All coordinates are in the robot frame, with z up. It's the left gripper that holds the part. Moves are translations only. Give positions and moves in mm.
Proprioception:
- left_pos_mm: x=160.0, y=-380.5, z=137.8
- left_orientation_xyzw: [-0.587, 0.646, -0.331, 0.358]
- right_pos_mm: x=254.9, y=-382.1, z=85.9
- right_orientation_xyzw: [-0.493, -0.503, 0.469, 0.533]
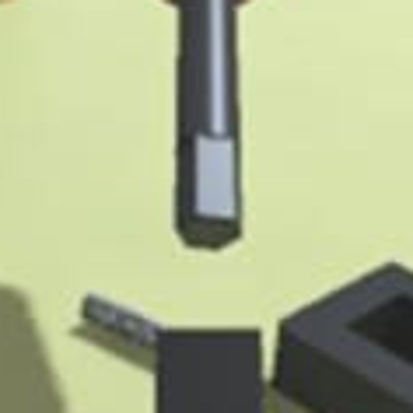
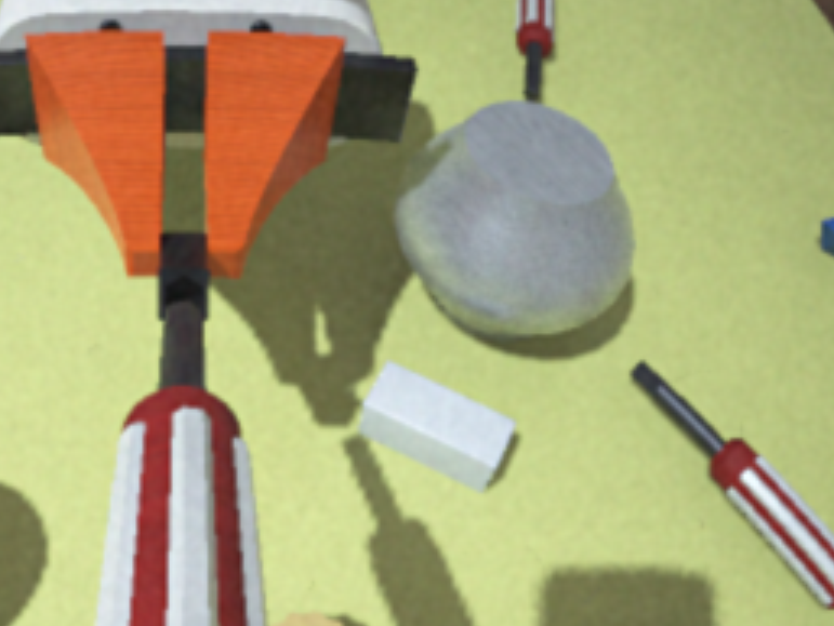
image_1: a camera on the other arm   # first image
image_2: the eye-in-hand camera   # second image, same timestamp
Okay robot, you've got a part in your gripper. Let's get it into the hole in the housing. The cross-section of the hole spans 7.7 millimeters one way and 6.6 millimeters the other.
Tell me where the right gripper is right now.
x=254.9, y=-382.1, z=85.9

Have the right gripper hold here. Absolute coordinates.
x=254.9, y=-382.1, z=85.9

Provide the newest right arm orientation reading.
[-0.493, -0.503, 0.469, 0.533]
